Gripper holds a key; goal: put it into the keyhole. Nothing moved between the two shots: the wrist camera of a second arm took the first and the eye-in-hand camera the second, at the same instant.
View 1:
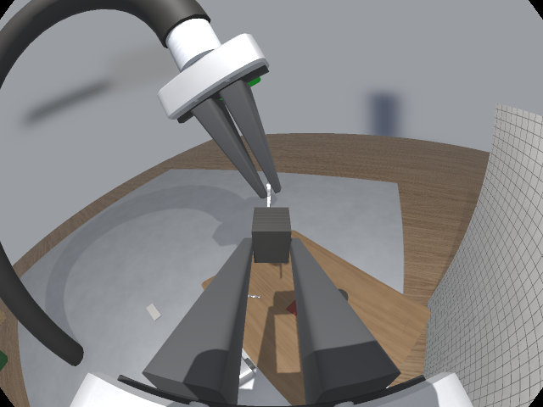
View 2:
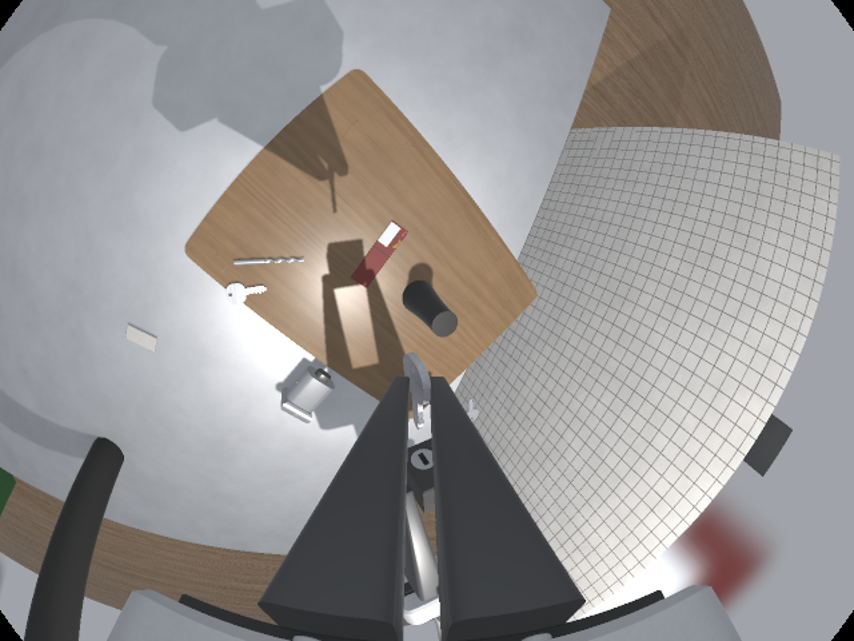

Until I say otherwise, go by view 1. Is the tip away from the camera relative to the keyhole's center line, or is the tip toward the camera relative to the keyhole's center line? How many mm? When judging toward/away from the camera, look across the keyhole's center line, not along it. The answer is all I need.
Away, 1.3 mm

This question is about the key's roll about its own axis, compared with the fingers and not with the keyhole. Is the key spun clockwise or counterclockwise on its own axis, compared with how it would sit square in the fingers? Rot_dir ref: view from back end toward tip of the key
Counterclockwise

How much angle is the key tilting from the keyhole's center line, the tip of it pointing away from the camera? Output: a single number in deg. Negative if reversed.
-1

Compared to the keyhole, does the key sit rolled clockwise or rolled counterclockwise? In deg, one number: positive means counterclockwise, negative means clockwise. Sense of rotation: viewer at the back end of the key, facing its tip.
-3
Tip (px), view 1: [268, 208]
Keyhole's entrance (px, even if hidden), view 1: [269, 226]
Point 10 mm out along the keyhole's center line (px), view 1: [269, 218]
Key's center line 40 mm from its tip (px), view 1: [269, 186]
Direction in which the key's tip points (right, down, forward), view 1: [-0.01, 0.56, -0.83]
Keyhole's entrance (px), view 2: [423, 459]
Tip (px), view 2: [419, 427]
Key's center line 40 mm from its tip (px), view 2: [416, 364]
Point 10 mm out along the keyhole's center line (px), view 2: [423, 448]
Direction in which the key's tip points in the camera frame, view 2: [0.02, 0.87, 0.50]
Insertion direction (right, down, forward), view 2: [0.03, 0.86, 0.51]
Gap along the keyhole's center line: 26.7 mm
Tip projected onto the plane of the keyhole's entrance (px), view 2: [421, 457]
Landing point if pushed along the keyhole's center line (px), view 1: [268, 228]

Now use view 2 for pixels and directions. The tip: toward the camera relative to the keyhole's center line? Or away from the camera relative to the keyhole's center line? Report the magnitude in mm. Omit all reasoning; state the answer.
Away, 0.9 mm
